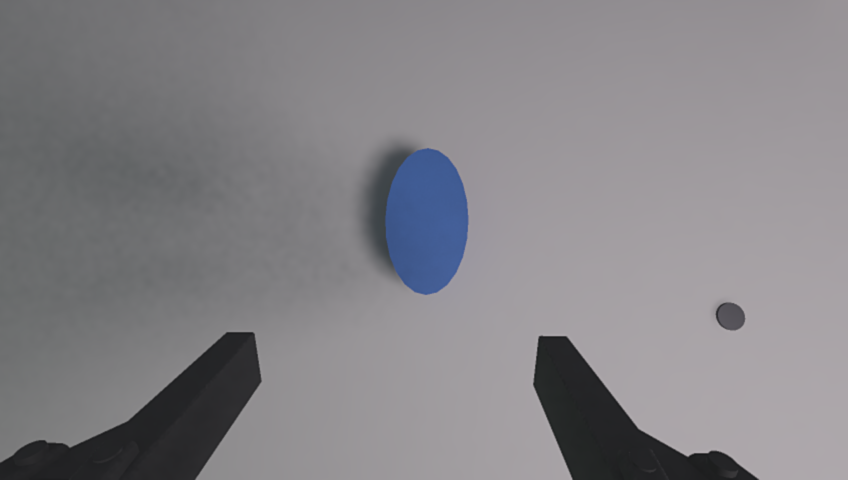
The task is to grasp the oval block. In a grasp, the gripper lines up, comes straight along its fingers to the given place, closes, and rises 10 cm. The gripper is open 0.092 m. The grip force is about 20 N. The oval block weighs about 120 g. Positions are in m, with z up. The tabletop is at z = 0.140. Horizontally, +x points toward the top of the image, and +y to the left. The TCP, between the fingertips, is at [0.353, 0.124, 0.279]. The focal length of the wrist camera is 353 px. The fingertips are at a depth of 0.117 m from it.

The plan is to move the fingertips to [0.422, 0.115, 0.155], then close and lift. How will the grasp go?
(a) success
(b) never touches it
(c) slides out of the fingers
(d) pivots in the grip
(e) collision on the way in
a
